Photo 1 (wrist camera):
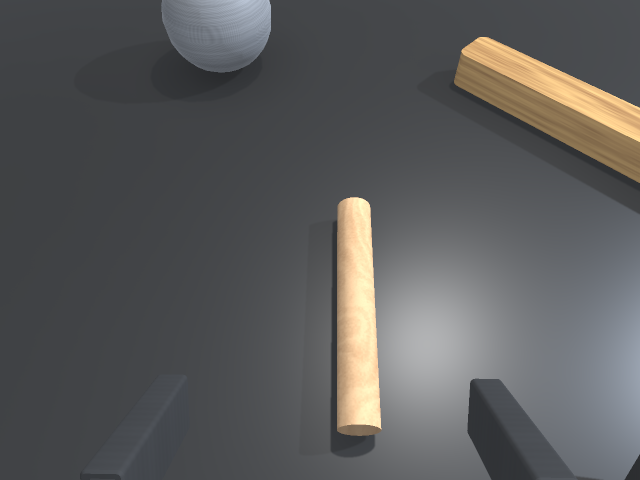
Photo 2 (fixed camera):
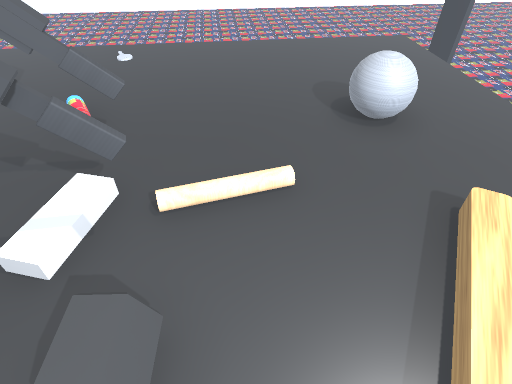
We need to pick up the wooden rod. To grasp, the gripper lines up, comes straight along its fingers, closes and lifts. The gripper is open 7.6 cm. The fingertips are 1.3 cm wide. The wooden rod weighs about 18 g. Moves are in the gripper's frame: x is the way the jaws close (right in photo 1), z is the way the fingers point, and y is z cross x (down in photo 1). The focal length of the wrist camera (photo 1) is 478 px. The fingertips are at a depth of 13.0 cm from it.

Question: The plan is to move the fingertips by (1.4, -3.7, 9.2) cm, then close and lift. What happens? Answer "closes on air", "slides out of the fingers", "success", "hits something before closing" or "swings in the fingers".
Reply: closes on air

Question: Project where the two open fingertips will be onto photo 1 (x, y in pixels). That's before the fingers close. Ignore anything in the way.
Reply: (275, 224) and (445, 225)

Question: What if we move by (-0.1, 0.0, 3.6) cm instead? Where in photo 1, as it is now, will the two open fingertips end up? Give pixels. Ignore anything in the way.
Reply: (216, 350) and (436, 353)

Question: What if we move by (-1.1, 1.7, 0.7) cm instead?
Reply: (161, 443) and (419, 447)

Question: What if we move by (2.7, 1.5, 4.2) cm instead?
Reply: (298, 382) and (508, 385)

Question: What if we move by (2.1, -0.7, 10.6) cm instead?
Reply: (294, 281) and (451, 282)

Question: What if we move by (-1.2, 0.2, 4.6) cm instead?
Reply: (192, 343) and (398, 346)

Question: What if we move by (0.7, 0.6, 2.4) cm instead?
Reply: (233, 382) and (467, 385)
